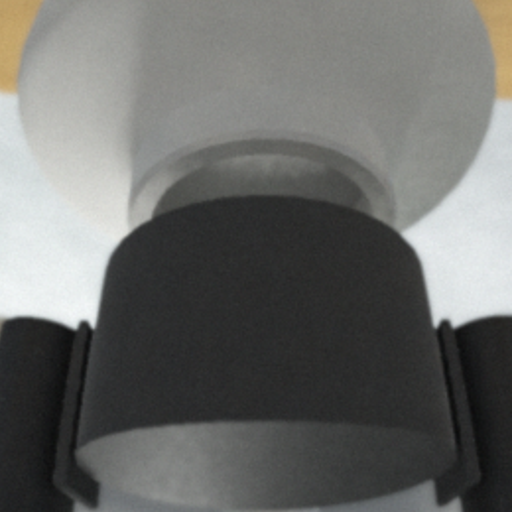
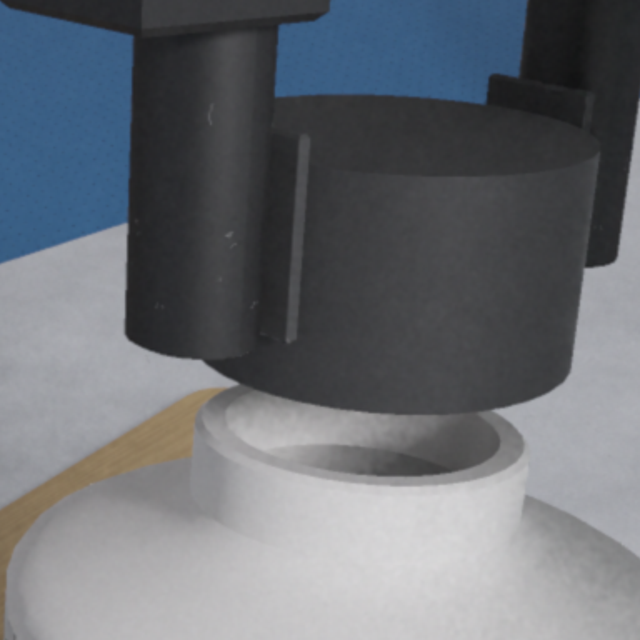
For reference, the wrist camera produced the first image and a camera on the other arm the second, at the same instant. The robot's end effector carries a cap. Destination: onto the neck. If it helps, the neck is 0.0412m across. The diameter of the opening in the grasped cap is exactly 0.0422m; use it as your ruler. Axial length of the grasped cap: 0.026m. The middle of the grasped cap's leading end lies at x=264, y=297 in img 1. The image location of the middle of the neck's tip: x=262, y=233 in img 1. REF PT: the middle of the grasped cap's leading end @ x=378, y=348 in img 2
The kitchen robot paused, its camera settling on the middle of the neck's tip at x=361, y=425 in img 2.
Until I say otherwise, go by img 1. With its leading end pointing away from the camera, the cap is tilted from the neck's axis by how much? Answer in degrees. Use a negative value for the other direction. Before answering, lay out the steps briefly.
Leading end at x=264, y=297
20 mm back along its center line: x=265, y=431
If it were straight, that would be at x=271, y=431
The difference has a component of 0.0 px toward the camera
At about 2.37 px/mm, that's 0.0 / 2.37 = 0.0 mm
Its tail end leans asin(0.0 / 20) = 0° that way
=> 0
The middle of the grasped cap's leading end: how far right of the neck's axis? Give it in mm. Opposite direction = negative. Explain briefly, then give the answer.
Leading end at x=264, y=297, neck at x=262, y=233
Gap along the axis ≈ 10.4 mm
Pushed straight on, it lands at x=261, y=238
Its miss has a component of 1.2 px left
Scale that way ≈ 6.6 px/mm
Offset = 1.2 / 6.6 = 0.2 mm
=> -0.2
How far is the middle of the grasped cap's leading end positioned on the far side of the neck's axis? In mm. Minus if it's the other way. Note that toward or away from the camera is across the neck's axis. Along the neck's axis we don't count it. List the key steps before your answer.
Img 1: leading end at x=264, y=297, neck at x=262, y=233
Img 2: leading end at x=378, y=348, neck at x=361, y=425
Let g be the gap along the axis, d the offset away from img 1's camera, and s the offset to the right in img 1
s ≈ -0.2 mm
In img 1 it looks 9.1 mm out along the axis: 0.8 g + 0.6 d = 9.1
In img 2 it looks 9.5 mm out along the axis: 0.94 g - 0.22 d + 0.25 s = 9.5
Solving: g = 10.4 mm, d = 1.2 mm
=> +1.2
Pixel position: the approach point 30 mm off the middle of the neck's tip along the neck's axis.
x=272, y=425
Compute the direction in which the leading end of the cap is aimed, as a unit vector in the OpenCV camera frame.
[-0.04, -0.71, 0.70]
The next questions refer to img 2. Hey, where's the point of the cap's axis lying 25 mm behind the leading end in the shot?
x=396, y=142
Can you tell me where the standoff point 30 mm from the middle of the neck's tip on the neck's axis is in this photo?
x=388, y=185
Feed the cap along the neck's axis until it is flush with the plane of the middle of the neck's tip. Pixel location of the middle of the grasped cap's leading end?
x=369, y=429
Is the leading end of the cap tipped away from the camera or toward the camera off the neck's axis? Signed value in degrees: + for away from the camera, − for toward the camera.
+1
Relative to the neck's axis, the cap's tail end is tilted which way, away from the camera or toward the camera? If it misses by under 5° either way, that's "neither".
neither
